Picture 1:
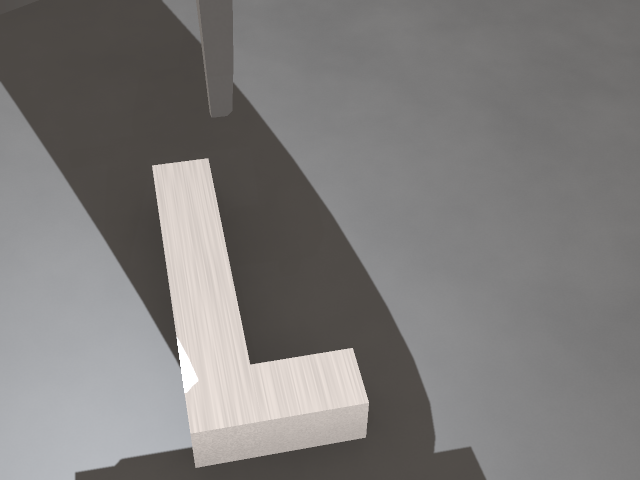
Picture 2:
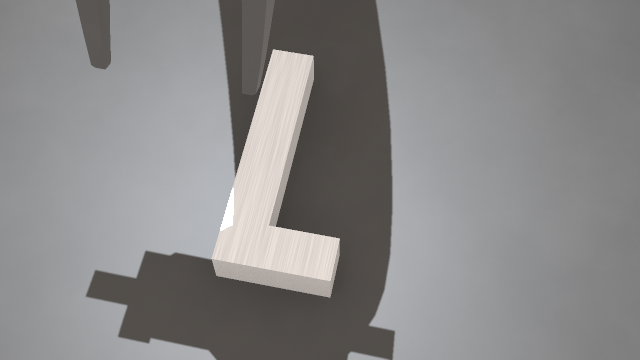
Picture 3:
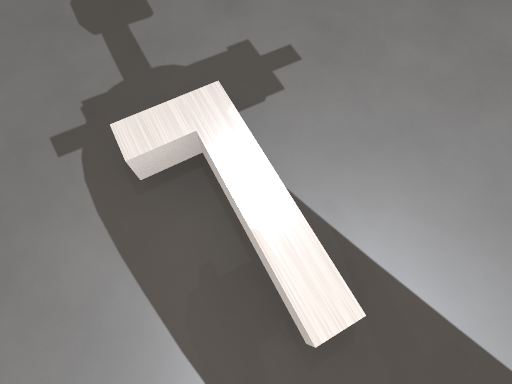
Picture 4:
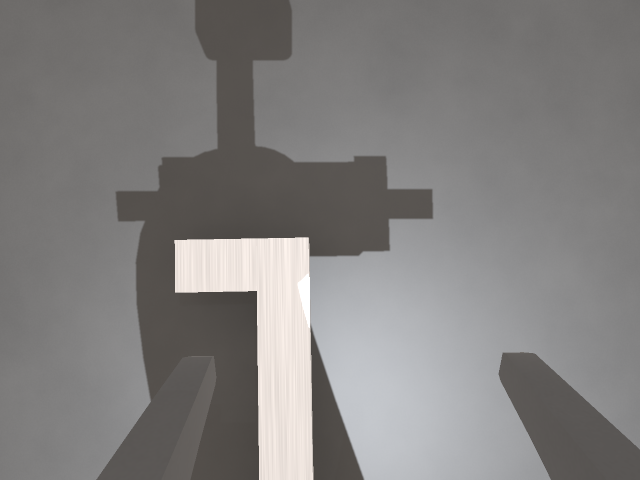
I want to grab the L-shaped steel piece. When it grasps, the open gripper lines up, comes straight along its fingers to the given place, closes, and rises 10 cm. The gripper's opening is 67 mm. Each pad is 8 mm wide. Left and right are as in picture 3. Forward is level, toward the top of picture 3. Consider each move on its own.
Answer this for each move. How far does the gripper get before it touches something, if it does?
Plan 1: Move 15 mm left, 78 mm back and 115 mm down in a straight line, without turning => All the way
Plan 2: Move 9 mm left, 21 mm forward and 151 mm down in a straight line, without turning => About 122 mm
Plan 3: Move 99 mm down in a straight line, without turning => All the way
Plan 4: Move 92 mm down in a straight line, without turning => All the way
